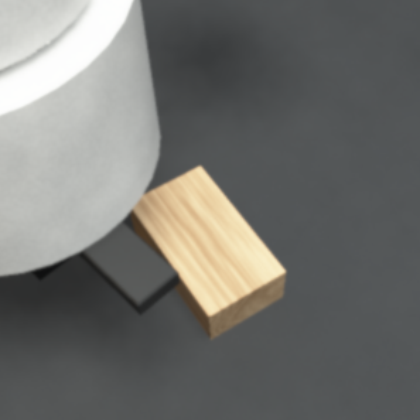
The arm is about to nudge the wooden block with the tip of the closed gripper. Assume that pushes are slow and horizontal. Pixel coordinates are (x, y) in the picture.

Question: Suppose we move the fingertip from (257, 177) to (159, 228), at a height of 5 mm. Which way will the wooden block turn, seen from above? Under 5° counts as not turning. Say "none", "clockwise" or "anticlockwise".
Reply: anticlockwise
